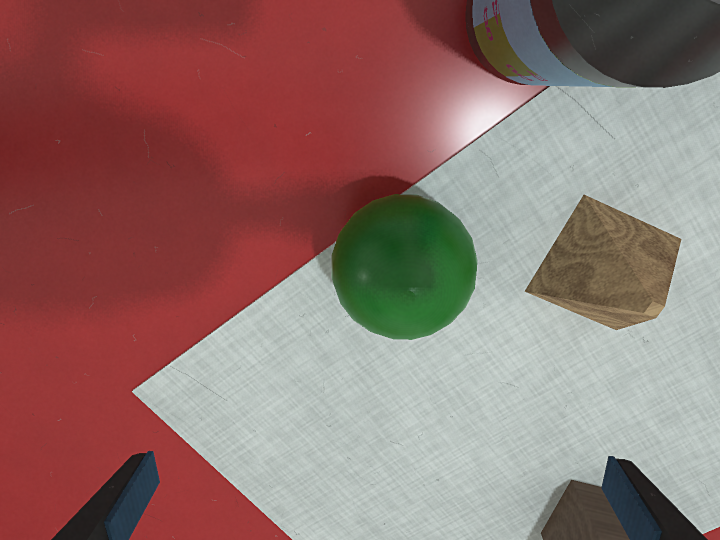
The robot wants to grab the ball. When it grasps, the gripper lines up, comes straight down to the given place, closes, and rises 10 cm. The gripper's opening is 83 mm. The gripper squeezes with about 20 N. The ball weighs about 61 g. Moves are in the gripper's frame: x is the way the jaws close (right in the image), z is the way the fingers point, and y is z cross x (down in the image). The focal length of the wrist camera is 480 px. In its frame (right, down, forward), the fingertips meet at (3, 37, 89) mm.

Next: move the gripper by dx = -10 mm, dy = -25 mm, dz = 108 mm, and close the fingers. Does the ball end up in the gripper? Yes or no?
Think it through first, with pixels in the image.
Open fingertips: (240, 201) and (460, 199)
Their height above the table: 32 mm
Way in: clear.
The fingers overlap it by 13 mm from their tips.
They only catch its edge, so the first finger pushes it aside.
Answer: No

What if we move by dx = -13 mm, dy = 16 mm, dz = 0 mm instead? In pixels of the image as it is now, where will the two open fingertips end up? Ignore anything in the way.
(106, 526) and (522, 533)

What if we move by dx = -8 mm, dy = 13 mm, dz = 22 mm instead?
(170, 441) and (517, 445)

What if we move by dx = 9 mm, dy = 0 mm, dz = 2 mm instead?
(205, 459) and (646, 464)

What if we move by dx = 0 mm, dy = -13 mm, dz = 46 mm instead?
(221, 301) and (535, 301)
